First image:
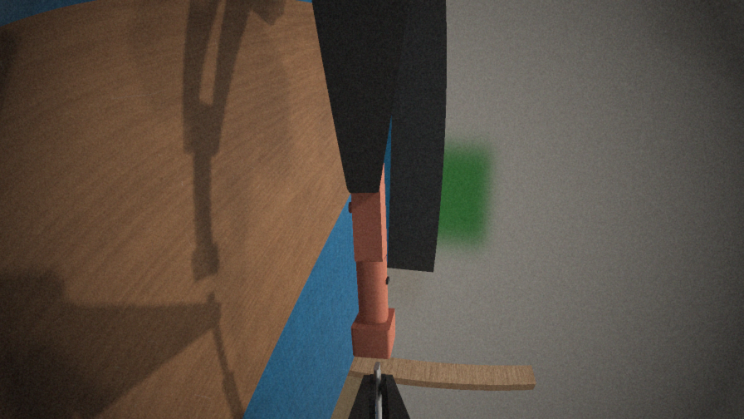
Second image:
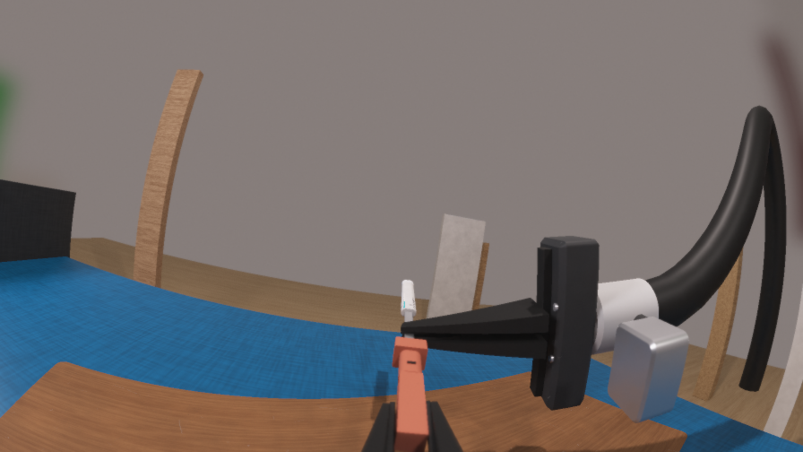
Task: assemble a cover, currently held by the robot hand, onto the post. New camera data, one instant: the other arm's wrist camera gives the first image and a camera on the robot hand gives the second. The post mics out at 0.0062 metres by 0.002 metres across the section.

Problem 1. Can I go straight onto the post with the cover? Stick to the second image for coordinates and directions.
Yes. It's lined up and straight, so guide it straight on.
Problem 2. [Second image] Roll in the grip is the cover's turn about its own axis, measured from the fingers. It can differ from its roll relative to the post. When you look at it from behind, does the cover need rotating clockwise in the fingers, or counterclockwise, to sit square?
counterclockwise
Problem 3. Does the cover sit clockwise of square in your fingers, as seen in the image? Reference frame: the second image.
Yes
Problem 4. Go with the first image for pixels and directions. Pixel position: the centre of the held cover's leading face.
(375, 345)
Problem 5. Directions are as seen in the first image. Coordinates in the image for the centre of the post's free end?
(376, 365)
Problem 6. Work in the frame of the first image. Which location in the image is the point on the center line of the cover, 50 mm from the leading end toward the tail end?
(369, 216)
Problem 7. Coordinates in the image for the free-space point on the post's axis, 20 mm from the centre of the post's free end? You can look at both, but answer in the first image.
(374, 323)
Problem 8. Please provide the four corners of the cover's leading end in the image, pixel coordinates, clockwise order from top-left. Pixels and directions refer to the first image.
(362, 333), (395, 334), (389, 359), (352, 357)
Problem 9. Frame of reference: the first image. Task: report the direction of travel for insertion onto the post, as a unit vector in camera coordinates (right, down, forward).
[0.04, 0.99, 0.11]
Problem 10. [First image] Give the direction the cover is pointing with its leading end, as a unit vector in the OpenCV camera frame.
[0.04, 0.99, 0.11]
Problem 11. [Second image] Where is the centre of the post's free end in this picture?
(409, 341)
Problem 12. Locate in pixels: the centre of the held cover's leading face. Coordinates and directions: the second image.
(409, 348)
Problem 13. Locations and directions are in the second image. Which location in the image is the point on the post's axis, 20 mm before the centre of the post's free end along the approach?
(410, 355)
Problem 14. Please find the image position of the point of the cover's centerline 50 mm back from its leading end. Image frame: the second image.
(410, 396)
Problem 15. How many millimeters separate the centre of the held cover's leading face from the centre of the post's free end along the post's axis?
10.2 mm
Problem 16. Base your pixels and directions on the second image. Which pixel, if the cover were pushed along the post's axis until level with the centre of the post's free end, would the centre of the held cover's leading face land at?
(409, 341)
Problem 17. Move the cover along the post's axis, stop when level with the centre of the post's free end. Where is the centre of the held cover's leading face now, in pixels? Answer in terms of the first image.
(376, 365)
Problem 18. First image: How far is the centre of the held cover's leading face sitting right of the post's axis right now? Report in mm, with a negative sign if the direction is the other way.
-0.2
